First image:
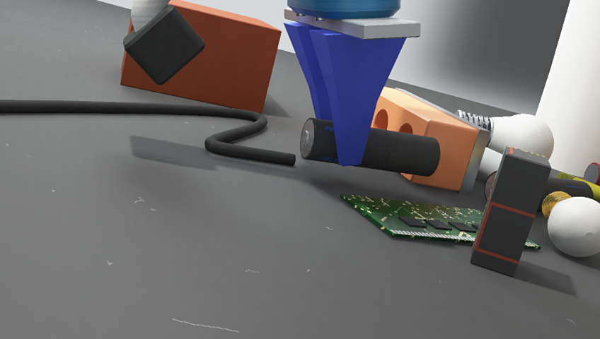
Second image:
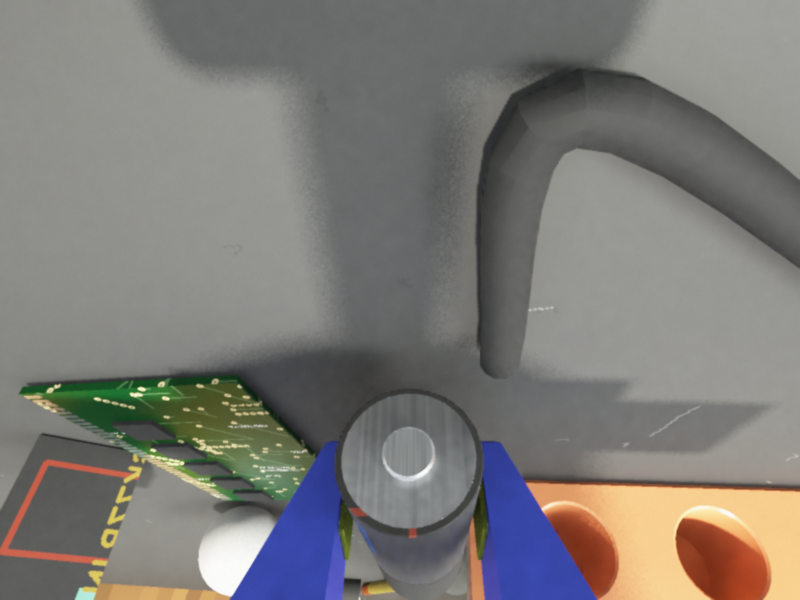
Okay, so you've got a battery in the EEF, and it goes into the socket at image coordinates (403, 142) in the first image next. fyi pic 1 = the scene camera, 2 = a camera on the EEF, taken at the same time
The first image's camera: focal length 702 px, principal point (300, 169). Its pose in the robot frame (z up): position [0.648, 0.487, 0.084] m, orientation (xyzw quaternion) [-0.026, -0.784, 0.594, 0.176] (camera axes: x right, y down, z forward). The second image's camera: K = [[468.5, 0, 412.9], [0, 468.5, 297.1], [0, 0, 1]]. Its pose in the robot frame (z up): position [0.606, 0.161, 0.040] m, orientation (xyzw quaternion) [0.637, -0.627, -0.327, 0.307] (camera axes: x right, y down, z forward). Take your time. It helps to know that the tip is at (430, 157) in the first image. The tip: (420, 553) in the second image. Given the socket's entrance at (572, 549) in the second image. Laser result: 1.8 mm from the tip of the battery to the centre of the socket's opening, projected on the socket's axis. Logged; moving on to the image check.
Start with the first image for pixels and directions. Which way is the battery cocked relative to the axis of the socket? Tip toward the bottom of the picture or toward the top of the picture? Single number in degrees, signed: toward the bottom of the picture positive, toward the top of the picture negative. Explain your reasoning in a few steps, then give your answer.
Tip at (430, 157)
50 mm back along its center line: (343, 143)
If it were straight, that would be at (343, 140)
The difference has a component of 3.7 px toward the bottom of the picture
At about 1.98 px/mm, that's 3.7 / 1.98 = 1.9 mm
Its rear end leans asin(1.9 / 50) = 2° that way, so its tip points toward the top of the picture
Answer: -2
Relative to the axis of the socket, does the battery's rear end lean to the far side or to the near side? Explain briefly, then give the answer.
If it were straight, the battery would be seen about 62° from end-on
It's seen about 60° from end-on
Its rear end leans 62 - 60 = 2° to the near side, so its tip points to the far side
Answer: Near side
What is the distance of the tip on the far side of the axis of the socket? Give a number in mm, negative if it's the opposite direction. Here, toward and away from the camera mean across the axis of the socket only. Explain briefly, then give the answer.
The first image: tip at (430, 157), socket at (403, 142)
The second image: tip at (420, 553), socket at (572, 549)
Let g be the gap along the axis, d the offset away from the first image's camera, and s the offset downward in the first image
s ≈ 4.8 mm
In the first image it looks -15.5 mm out along the axis: 0.9 g + 0.43 d = -15.5
In the second image it looks -33.8 mm out along the axis: 0.32 g + 0.9 d + 0.29 s = -33.8
Solving: g = 1.8 mm, d = -39.7 mm
Answer: -39.7
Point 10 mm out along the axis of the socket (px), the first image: (387, 139)
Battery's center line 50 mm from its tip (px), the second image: (413, 496)
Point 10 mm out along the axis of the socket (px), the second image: (583, 542)
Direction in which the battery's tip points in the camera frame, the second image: [0.03, 0.62, 0.78]
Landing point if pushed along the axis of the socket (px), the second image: (420, 554)
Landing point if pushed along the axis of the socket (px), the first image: (433, 157)
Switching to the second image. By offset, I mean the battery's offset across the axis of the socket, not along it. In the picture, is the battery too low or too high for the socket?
It's too low in the picture.
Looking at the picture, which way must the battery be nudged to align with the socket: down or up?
Up
